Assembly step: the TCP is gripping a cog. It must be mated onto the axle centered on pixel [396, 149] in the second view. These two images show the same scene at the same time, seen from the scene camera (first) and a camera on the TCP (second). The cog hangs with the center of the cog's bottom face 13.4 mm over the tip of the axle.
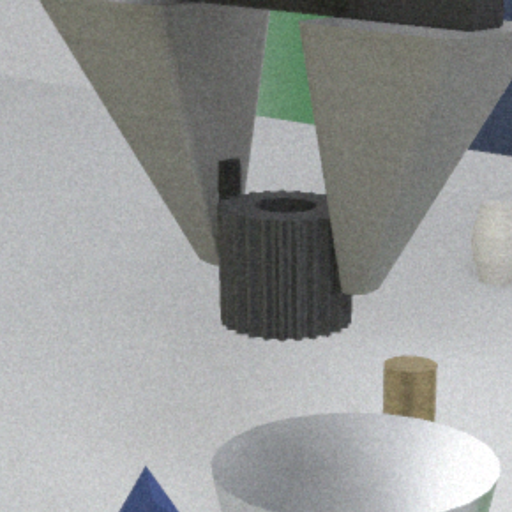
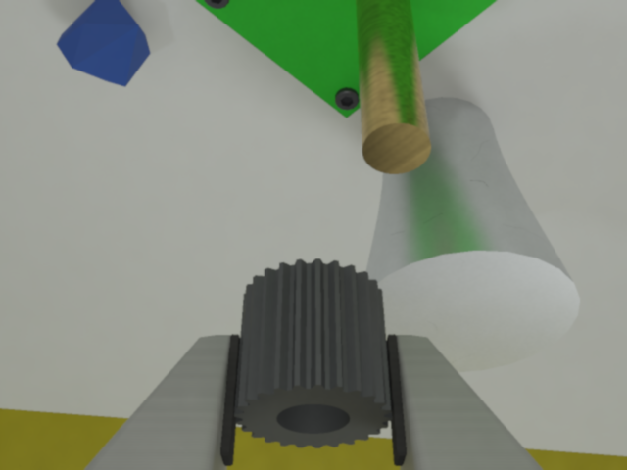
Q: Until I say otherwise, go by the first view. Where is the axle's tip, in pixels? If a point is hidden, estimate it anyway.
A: (410,363)

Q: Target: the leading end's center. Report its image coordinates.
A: (286,320)

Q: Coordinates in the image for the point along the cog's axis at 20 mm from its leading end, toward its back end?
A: (285,223)

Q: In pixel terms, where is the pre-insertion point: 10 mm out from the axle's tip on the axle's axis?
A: (411,320)

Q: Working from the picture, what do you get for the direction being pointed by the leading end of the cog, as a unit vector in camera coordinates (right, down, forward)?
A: [-0.05, 0.92, 0.38]

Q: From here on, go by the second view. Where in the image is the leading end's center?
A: (313,299)

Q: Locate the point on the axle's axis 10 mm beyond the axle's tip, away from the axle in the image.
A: (400,191)

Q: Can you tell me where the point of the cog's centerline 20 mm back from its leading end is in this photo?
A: (313,398)

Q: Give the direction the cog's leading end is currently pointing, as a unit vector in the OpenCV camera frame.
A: [0.00, -0.78, 0.62]

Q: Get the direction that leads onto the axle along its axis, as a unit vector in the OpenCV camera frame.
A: [0.02, -0.76, 0.65]

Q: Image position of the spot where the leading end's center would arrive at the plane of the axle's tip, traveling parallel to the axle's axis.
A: (314,244)

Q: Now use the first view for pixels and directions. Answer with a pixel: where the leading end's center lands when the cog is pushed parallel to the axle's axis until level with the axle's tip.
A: (287,382)

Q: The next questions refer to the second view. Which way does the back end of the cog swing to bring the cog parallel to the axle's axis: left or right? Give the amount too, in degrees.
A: left, 1°

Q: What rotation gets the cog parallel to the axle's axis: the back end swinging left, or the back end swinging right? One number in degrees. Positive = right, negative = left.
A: -1

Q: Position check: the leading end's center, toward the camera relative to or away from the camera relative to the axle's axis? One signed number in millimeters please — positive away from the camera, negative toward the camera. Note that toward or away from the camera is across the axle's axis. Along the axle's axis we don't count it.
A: 25.1

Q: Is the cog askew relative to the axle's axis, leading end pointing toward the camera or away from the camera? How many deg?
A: toward, 2°

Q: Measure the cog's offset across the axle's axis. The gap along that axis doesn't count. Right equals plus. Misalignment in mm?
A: -15.6 mm

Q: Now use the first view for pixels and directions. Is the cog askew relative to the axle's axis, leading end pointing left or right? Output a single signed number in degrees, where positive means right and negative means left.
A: 0
